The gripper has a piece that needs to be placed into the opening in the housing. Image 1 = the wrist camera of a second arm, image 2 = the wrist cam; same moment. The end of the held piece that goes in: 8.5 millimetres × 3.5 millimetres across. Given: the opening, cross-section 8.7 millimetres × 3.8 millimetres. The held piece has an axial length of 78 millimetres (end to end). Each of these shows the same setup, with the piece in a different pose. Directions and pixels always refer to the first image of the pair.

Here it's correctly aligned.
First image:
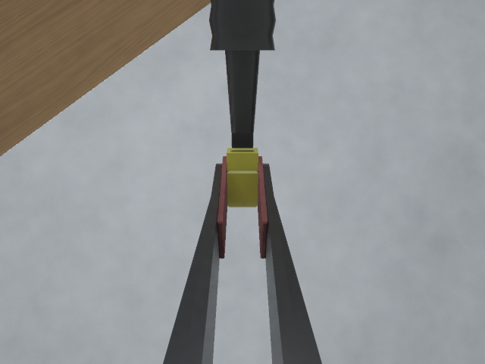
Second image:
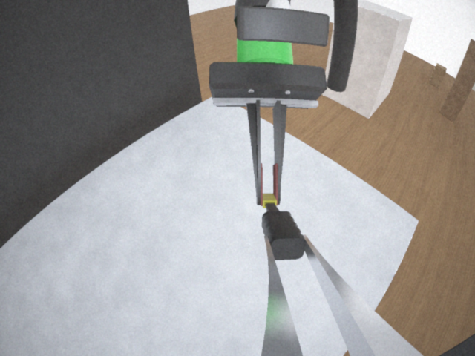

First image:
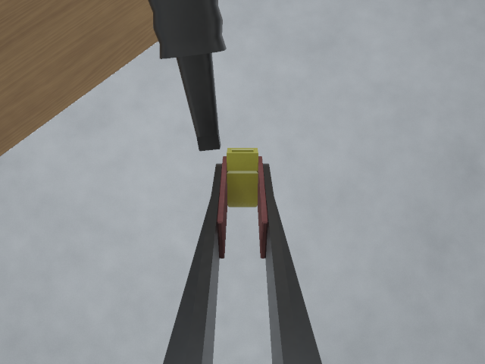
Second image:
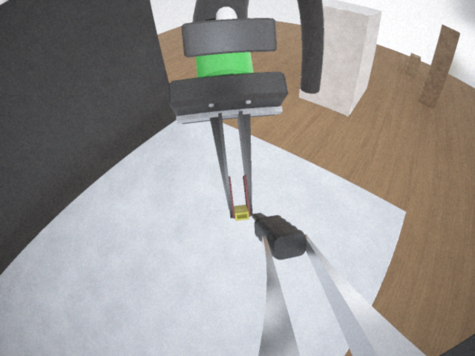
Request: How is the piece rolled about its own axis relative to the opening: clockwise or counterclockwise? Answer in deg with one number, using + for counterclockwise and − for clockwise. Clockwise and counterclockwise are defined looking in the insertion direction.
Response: -2
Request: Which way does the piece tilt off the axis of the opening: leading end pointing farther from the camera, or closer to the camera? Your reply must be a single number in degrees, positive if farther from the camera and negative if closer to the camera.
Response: 4
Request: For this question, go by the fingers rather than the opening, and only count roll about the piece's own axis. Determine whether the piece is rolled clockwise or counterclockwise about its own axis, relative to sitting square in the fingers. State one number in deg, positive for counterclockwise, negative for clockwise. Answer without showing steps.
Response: 4
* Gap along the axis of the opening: 1 mm

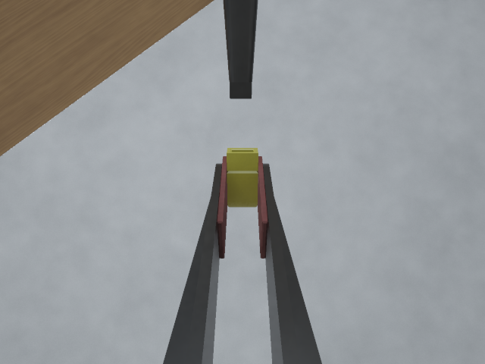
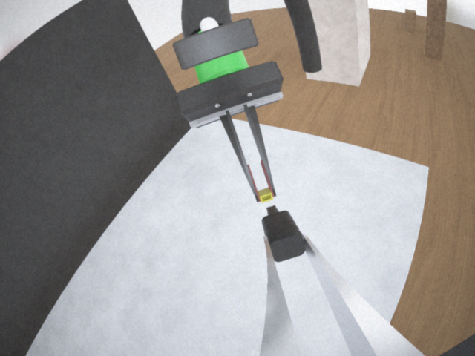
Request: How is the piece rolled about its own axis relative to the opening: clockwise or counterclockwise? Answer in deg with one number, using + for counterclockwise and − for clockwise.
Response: -1
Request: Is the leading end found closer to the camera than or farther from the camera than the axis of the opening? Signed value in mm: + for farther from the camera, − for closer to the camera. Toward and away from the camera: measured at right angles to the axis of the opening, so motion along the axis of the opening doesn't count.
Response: 4
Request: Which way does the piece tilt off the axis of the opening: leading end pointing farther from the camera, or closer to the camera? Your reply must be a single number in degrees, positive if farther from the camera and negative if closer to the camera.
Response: 0
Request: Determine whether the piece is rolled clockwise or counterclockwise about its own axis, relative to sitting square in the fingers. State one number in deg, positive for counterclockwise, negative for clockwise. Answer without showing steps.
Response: 17
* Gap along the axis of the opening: 20 mm

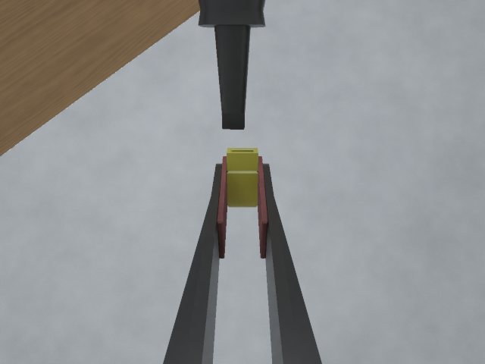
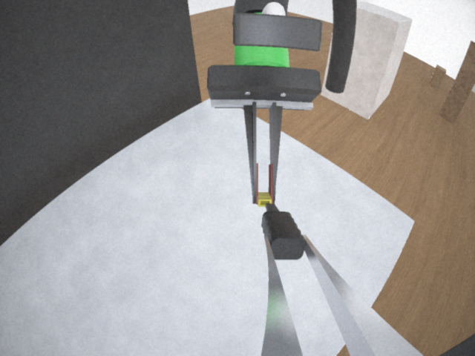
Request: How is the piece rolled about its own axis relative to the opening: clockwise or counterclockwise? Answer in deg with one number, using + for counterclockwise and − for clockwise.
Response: -4
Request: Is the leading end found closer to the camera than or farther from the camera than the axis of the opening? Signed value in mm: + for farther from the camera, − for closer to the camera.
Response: -1
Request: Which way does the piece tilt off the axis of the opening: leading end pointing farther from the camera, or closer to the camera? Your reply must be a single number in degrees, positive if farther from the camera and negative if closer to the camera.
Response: 0
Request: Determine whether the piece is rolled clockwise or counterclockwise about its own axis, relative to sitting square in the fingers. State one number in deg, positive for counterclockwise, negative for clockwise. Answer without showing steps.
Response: -4
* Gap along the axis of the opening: 9 mm

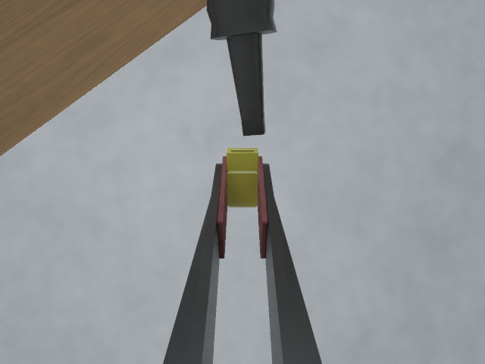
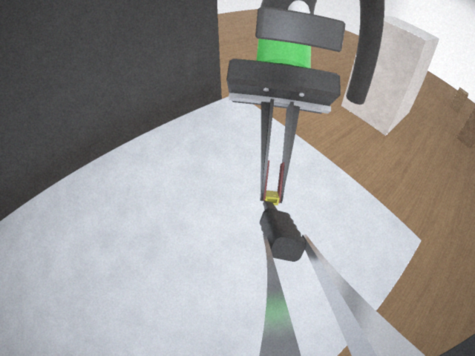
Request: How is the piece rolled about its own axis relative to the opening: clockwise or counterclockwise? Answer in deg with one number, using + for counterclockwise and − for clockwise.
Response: -12
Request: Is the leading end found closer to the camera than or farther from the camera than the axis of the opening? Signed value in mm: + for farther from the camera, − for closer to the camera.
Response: 0
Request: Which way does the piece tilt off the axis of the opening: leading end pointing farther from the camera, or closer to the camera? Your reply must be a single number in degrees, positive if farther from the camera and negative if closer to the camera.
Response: -2
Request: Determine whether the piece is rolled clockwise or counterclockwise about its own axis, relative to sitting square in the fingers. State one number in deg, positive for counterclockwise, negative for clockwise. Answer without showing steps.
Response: -17
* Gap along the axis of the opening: 7 mm

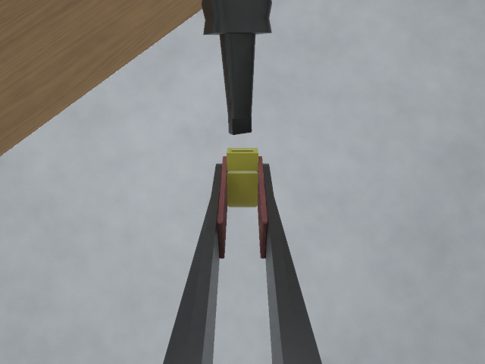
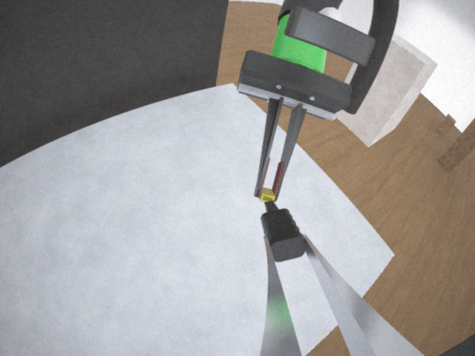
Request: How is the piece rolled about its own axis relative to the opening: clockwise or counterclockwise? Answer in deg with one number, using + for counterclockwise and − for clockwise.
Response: 28
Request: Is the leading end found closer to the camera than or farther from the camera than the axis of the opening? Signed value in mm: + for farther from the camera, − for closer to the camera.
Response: 1
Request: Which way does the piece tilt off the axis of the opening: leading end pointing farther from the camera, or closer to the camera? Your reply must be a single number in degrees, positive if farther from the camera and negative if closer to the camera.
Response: 0
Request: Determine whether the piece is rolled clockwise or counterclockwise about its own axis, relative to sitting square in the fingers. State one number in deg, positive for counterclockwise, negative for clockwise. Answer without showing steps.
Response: 13
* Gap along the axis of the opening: 7 mm
